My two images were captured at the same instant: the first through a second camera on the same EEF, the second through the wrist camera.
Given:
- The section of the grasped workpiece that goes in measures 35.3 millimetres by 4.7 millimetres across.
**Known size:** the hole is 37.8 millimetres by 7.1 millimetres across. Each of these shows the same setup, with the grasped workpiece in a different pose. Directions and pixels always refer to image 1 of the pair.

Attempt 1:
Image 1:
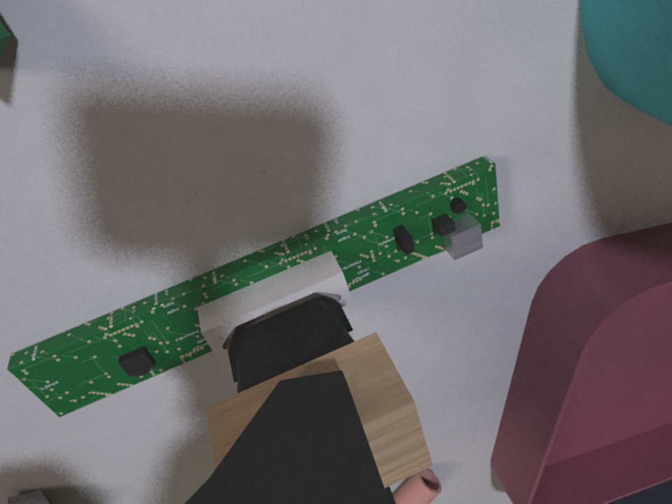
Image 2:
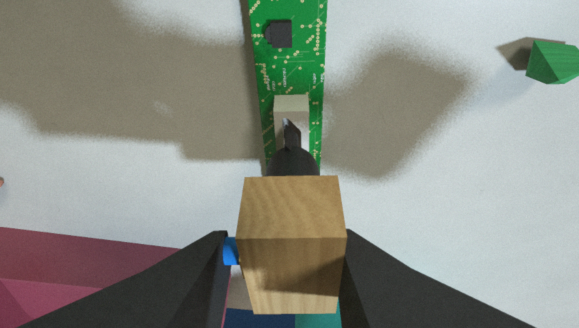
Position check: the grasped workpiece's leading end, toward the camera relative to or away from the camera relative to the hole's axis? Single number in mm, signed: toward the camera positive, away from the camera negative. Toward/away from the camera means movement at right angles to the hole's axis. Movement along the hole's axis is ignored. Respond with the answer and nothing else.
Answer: 0.0
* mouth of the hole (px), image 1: [280, 317]
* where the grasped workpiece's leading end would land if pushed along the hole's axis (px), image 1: [280, 317]
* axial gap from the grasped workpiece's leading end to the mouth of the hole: 0.8 mm

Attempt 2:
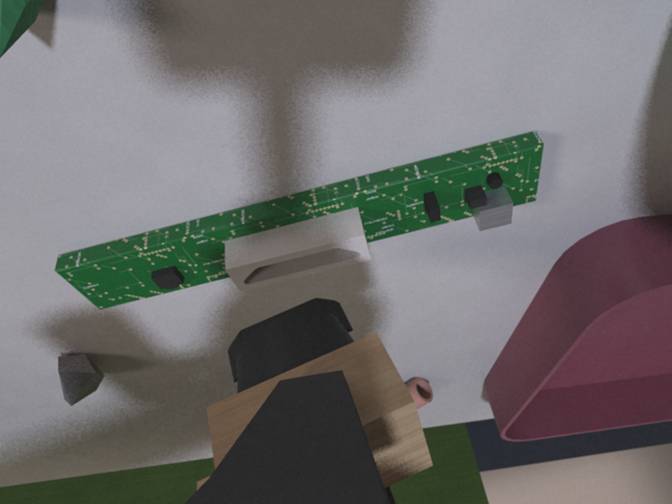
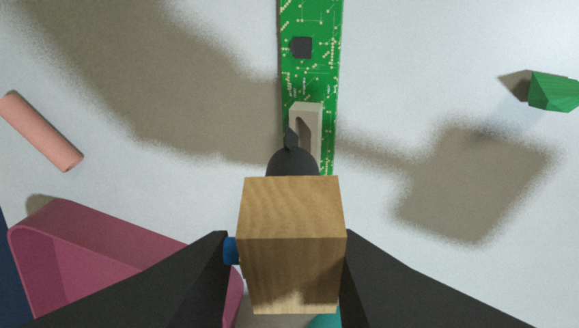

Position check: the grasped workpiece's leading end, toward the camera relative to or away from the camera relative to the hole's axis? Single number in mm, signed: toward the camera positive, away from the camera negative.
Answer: -2.2
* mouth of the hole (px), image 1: [299, 264]
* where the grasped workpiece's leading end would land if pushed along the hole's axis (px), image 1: [276, 271]
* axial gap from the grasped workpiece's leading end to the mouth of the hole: 17.3 mm

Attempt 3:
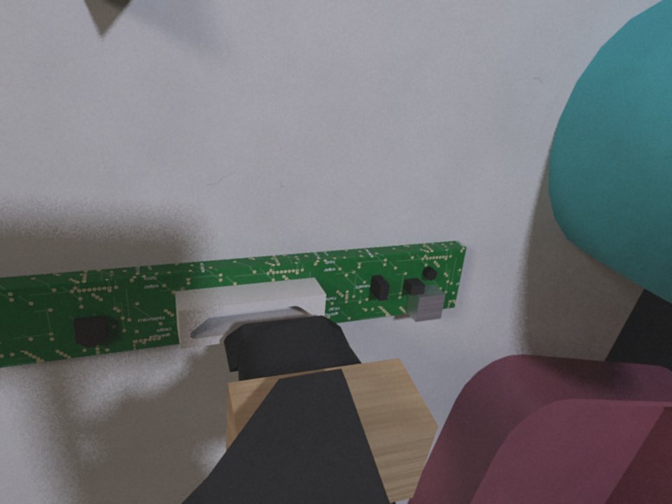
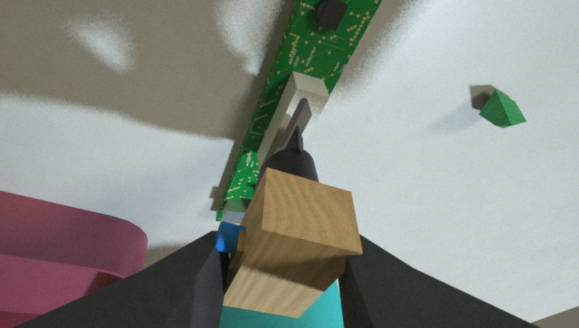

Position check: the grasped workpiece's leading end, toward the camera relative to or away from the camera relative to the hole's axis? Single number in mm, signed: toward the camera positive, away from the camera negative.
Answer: -2.5
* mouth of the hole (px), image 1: [255, 320]
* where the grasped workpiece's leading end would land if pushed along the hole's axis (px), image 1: [280, 317]
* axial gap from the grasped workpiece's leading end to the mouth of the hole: 4.4 mm

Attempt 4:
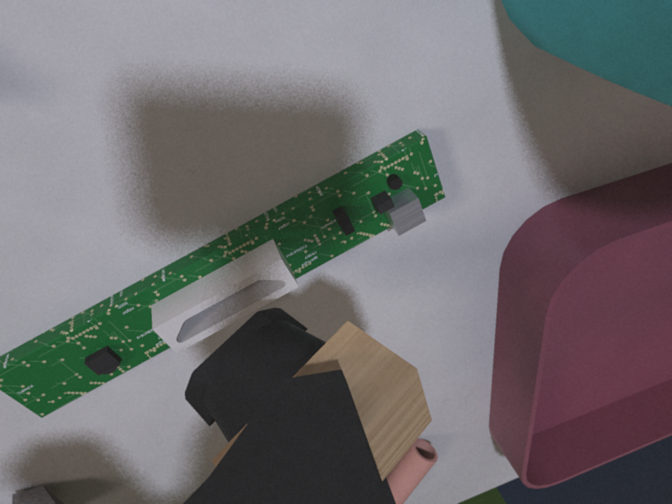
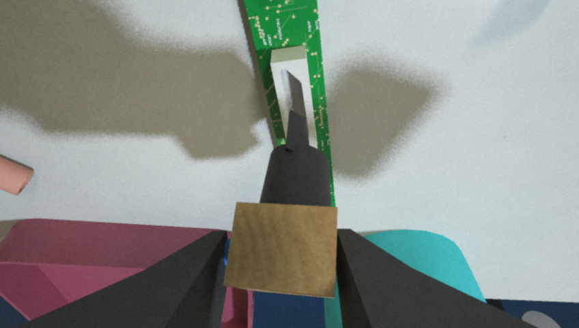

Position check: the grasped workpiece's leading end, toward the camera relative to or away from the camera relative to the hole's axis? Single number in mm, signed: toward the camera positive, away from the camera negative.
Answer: 1.3
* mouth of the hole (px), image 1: [227, 307]
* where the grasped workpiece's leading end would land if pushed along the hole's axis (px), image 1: [220, 305]
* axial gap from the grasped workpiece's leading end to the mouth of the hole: 17.3 mm

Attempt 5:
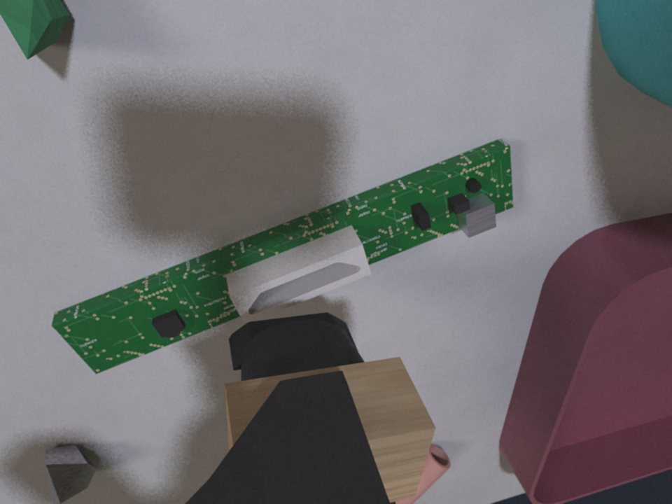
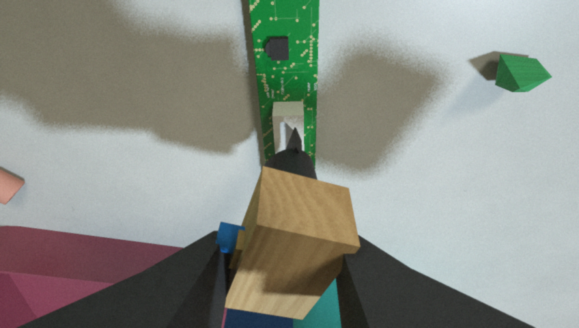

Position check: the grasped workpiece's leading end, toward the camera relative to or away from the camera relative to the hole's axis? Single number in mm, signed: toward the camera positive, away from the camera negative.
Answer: -1.7
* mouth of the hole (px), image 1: [302, 285]
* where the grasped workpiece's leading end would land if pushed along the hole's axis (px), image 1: [281, 296]
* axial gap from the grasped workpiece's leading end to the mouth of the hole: 12.0 mm

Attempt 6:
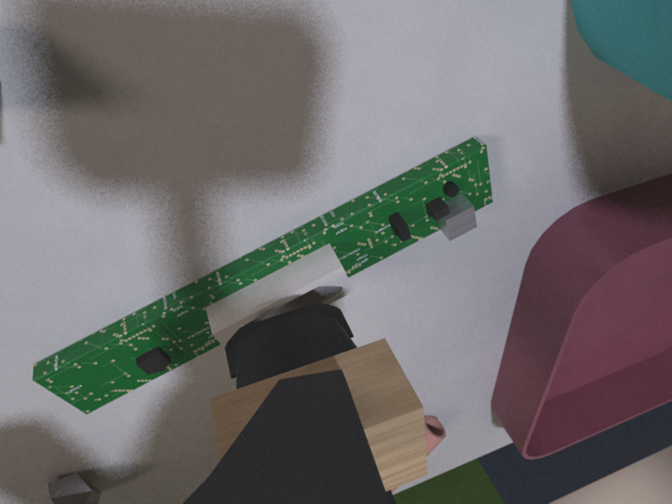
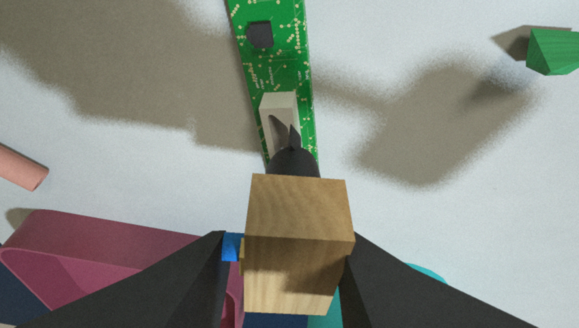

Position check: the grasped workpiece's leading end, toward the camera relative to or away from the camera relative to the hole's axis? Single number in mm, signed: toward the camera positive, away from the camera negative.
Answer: 4.2
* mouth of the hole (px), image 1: [285, 312]
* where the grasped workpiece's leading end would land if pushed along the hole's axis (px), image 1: [275, 306]
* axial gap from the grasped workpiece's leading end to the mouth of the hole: 5.7 mm
